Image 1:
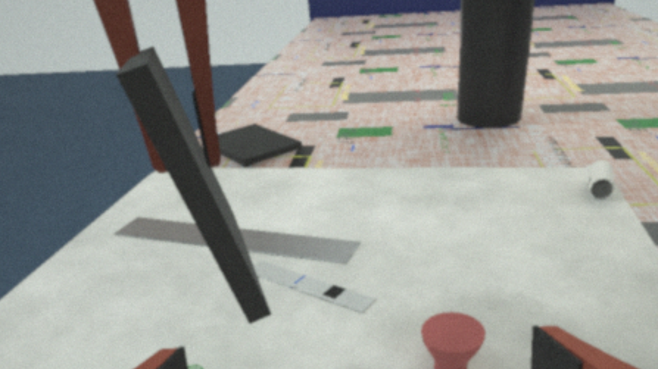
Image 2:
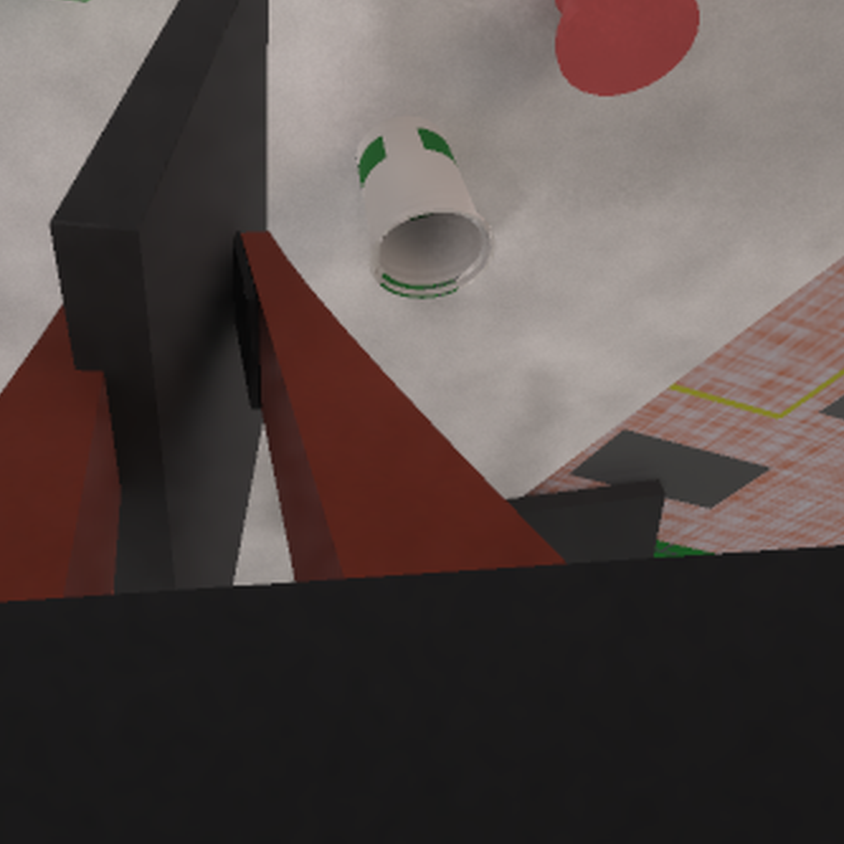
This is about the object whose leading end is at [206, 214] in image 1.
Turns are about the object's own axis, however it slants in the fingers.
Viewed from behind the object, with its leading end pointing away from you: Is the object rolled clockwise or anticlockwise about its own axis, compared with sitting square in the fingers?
Clockwise
